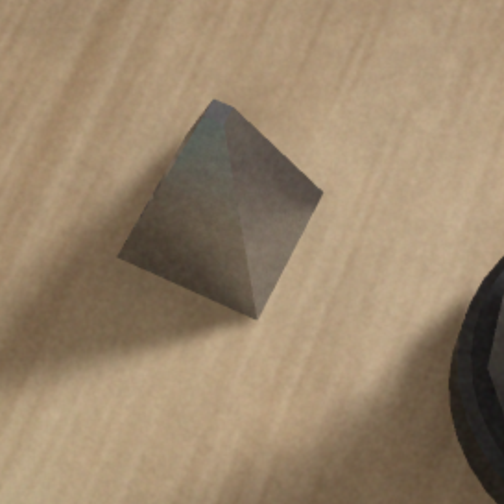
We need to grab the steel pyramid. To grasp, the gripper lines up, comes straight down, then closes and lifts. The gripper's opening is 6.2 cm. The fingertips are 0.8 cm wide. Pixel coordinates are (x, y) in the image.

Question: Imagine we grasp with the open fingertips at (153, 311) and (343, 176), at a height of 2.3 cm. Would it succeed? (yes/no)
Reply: no
